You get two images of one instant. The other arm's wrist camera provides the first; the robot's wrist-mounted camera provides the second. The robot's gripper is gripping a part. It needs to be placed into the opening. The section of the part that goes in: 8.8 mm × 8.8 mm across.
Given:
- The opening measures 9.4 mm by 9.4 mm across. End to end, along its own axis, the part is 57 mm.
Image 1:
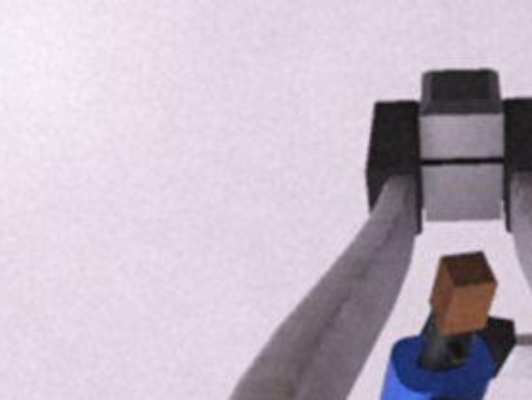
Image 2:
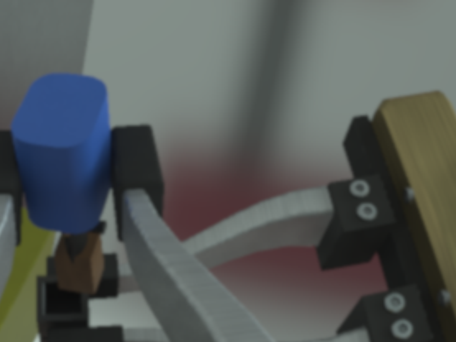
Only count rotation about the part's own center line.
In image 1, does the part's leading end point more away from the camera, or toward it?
Toward
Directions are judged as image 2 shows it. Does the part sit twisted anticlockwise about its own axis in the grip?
No
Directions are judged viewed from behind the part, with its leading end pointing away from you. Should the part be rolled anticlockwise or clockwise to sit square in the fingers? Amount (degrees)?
18 degrees anticlockwise
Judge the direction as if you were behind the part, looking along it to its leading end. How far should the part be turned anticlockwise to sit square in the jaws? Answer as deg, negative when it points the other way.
+18
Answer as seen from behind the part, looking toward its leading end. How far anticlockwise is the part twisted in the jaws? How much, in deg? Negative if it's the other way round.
-18
